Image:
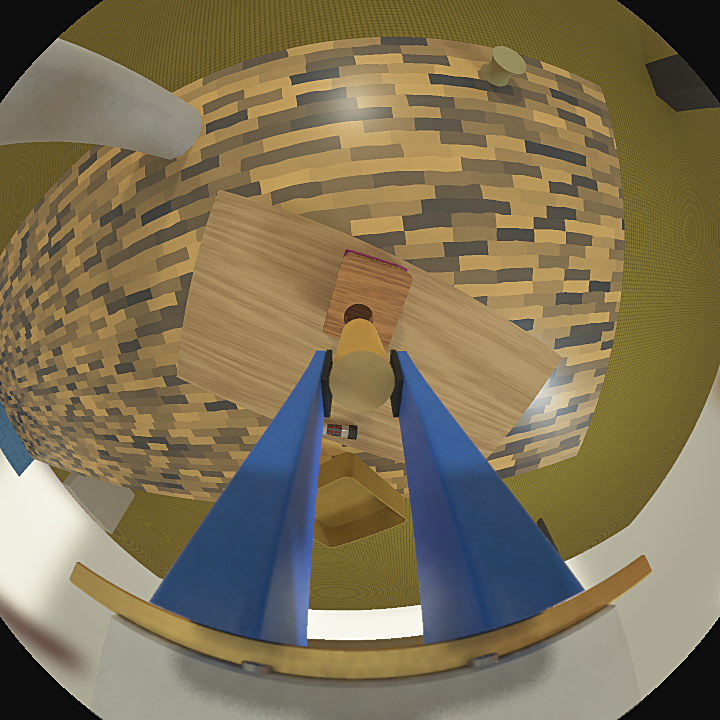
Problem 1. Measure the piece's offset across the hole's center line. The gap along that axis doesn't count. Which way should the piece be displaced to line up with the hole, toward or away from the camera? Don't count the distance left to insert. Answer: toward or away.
away

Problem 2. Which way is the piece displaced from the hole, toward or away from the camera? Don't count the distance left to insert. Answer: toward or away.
toward

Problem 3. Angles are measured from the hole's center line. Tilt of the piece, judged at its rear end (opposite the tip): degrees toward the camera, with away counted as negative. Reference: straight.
9°

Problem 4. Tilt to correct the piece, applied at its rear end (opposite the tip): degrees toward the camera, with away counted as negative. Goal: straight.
-9°

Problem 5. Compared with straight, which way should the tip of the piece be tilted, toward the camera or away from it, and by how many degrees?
Toward the camera, 9°
